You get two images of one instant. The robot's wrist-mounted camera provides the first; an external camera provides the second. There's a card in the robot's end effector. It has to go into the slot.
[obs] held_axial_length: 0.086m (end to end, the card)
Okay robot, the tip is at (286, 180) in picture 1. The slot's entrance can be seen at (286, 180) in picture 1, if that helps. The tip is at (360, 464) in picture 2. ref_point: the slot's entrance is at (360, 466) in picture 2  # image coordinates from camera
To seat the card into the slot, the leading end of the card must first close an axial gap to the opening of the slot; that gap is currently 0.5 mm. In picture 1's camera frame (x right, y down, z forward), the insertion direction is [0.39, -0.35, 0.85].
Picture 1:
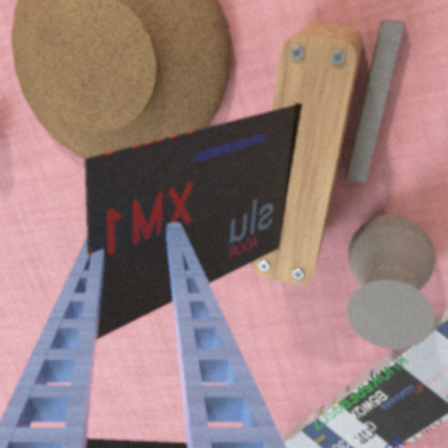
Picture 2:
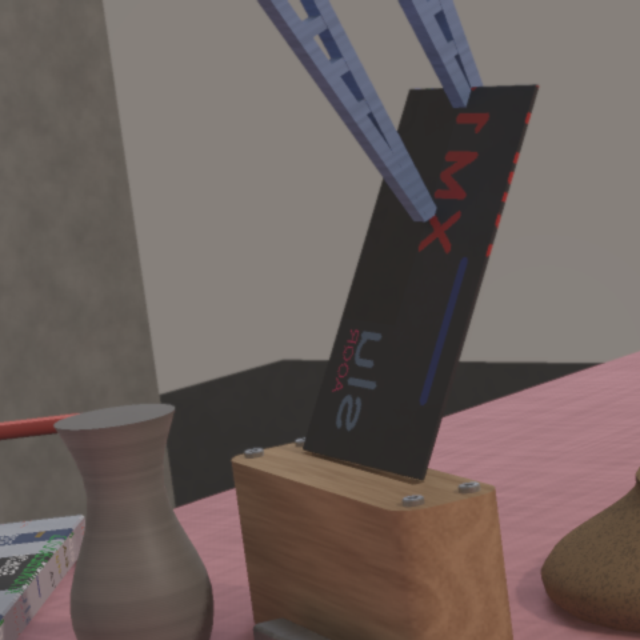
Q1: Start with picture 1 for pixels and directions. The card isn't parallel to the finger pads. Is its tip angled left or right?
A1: Right
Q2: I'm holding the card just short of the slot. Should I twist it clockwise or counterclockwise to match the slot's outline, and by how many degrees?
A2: Clockwise, 3 degrees.
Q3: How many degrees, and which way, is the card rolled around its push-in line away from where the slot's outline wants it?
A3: 3° counterclockwise.
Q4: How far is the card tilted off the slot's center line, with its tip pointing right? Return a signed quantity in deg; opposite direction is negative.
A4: 25
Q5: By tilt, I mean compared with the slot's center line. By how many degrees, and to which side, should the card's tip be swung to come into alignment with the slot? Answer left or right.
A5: 25 degrees, left
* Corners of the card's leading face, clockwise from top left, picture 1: (293, 109), (295, 109), (279, 245), (277, 244)
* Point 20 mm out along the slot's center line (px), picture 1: (276, 201)
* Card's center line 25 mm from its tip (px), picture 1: (239, 198)
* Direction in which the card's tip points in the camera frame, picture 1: [0.76, -0.24, 0.60]
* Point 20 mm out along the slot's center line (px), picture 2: (348, 376)
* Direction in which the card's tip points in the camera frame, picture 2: [-0.28, 0.96, -0.09]
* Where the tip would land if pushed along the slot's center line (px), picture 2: (360, 466)
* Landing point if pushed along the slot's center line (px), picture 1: (286, 179)
